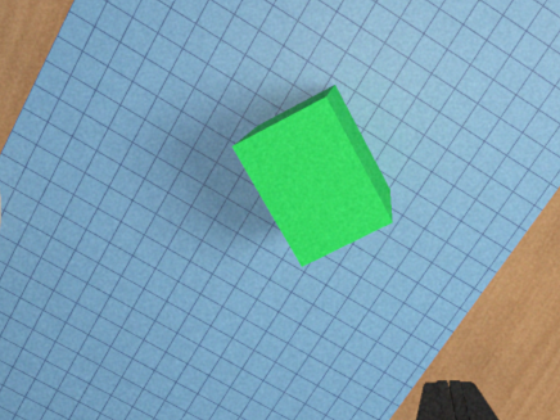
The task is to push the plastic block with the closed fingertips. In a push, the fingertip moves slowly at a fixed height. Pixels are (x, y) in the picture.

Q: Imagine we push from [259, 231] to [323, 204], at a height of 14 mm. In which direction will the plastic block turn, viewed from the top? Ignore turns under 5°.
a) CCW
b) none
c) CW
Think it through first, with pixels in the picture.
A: In the picture, it goes mostly right.
The center of mass is at [319, 170]. Projected to the push's height, it's at [322, 163].
The push's line passes below the center of mass.
Pushing right, below the center of mass, turns it counterclockwise.
Answer: a
